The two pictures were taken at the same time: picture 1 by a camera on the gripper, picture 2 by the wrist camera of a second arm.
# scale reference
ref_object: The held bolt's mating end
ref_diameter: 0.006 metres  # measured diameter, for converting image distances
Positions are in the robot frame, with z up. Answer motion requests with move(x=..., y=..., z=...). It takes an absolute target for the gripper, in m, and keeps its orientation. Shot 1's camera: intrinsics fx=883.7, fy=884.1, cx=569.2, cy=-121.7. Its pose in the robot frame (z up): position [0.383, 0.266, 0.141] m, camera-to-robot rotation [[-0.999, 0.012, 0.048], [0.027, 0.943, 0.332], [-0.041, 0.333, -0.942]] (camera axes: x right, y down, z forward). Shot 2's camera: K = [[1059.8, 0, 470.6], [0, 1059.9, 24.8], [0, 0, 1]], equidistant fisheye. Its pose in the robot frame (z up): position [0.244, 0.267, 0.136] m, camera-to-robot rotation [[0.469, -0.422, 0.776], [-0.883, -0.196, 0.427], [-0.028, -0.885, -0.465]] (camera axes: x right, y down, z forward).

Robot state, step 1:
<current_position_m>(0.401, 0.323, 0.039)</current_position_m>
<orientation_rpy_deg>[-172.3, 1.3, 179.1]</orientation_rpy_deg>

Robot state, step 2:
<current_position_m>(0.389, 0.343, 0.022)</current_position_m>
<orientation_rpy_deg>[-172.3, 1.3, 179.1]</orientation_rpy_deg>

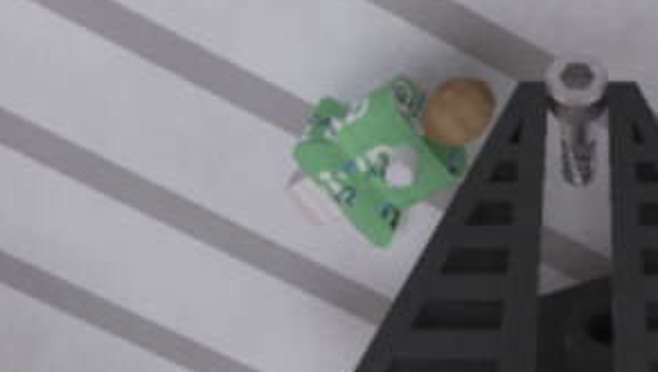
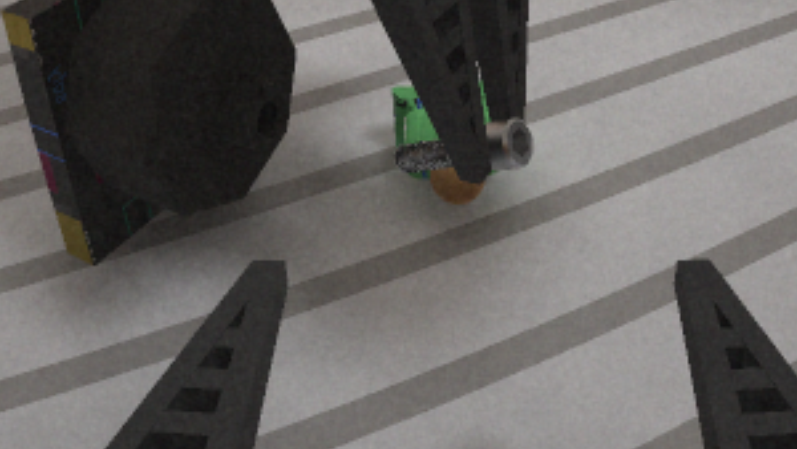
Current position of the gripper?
(0.389, 0.343, 0.022)
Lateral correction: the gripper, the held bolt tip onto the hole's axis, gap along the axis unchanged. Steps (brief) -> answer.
Now at (0.389, 0.343, 0.022)
Move by (-0.004, 0.000, 0.004)
x: 0.389 - 0.004 = 0.385
y: 0.343 + 0.000 = 0.343
z: 0.022 + 0.004 = 0.026
So: move(x=0.385, y=0.343, z=0.026)
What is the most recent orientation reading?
[-172.3, 1.3, 179.1]
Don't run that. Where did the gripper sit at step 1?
(0.401, 0.323, 0.039)
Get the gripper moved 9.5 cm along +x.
move(x=0.484, y=0.343, z=0.022)
